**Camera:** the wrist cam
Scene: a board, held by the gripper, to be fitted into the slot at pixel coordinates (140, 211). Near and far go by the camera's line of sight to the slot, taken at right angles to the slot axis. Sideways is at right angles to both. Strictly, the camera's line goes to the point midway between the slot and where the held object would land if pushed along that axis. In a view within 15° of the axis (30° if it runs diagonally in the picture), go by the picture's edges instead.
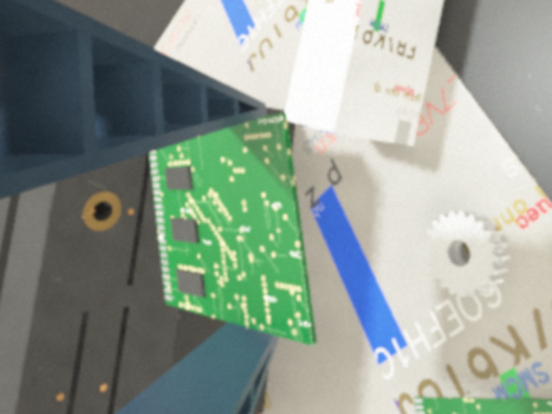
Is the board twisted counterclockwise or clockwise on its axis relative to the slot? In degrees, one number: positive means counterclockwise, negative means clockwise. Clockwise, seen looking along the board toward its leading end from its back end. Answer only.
13

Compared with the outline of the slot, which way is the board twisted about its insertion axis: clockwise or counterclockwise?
It's twisted counterclockwise.

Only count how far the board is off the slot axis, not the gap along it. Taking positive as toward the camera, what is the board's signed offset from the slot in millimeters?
+11.2 mm

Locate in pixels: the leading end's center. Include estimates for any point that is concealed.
(158, 217)

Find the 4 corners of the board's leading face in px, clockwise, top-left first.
(147, 136), (152, 135), (170, 300), (165, 302)

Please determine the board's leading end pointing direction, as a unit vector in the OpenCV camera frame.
[-0.70, 0.15, 0.70]

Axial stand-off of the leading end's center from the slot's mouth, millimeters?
32.4 mm

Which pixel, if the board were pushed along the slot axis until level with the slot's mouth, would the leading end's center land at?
(112, 203)

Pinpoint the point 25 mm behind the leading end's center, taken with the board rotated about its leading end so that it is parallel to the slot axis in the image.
(205, 231)
